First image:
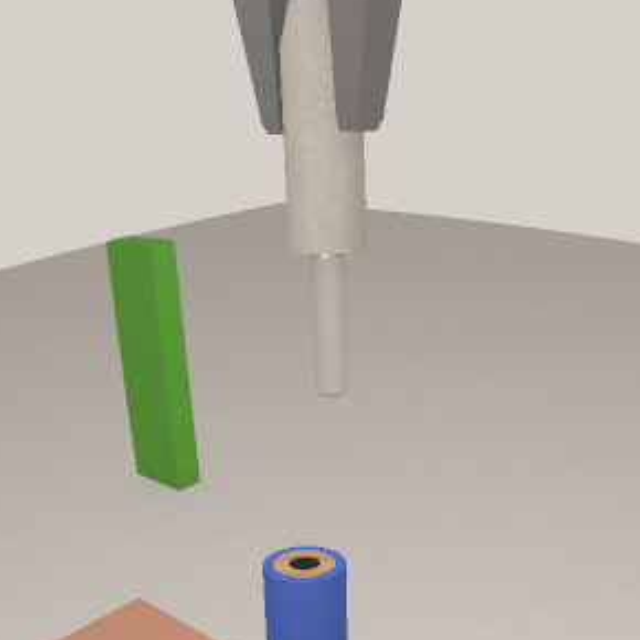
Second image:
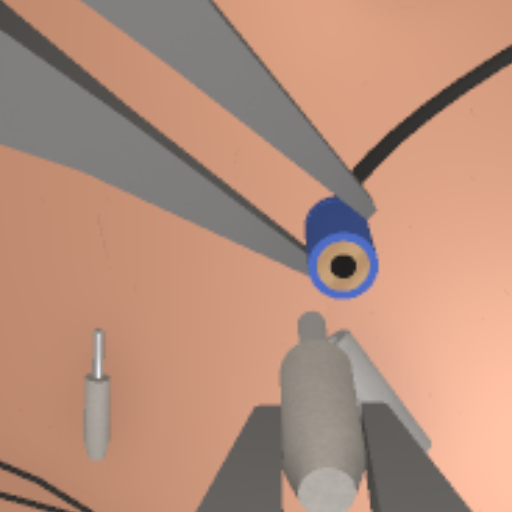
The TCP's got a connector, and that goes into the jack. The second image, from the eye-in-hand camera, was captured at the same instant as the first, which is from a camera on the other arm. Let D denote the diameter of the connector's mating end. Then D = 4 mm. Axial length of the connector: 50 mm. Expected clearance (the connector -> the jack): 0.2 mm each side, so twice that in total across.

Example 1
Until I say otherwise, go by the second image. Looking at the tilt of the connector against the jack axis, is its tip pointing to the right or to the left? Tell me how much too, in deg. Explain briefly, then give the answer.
Tip at [311, 322]
30 mm back along its center line: [319, 412]
If it were straight, that would be at [319, 412]
The difference has a component of 0.0 px to the right
At about 8.3 px/mm, that's 0.0 / 8.3 = 0.0 mm
Its back end leans asin(0.0 / 30) = 0° that way
Answer: 0°
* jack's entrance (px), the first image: [304, 563]
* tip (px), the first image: [332, 394]
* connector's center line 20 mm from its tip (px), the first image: [327, 233]
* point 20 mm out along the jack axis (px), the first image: [299, 425]
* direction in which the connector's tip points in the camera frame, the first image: [0.05, 0.92, 0.40]
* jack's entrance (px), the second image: [343, 266]
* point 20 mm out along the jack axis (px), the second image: [351, 309]
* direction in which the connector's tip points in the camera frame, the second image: [-0.03, -0.29, 0.96]
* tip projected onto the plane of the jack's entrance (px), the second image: [306, 266]
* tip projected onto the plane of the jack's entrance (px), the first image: [335, 576]
